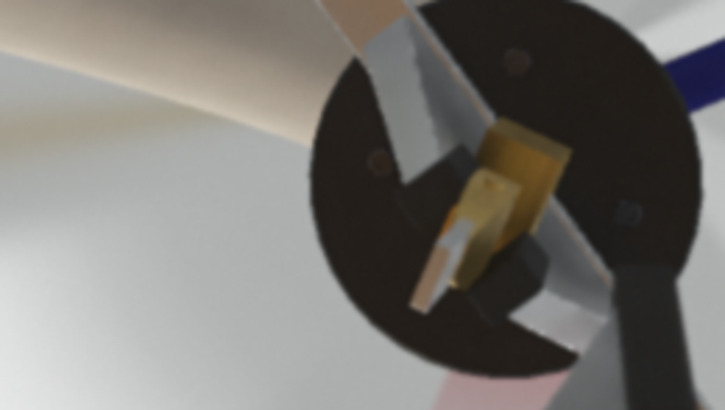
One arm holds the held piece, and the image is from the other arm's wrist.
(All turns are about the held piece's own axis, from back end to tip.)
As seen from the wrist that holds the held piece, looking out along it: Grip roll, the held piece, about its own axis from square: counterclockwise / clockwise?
Clockwise
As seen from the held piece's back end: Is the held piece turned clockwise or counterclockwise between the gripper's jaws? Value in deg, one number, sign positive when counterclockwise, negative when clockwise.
-29
